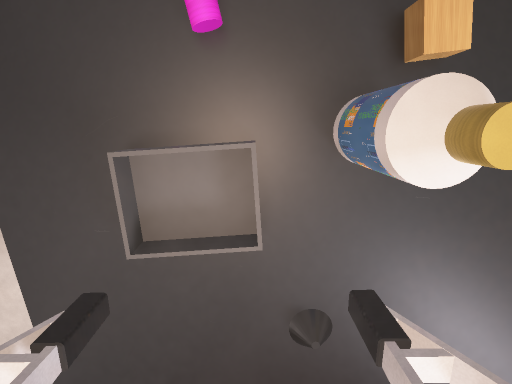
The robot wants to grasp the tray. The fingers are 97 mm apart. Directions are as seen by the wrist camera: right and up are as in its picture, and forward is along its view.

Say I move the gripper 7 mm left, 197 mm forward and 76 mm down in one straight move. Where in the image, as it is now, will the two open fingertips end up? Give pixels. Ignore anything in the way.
(195, 302) and (283, 301)

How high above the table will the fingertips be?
-5 mm

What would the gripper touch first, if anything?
The table
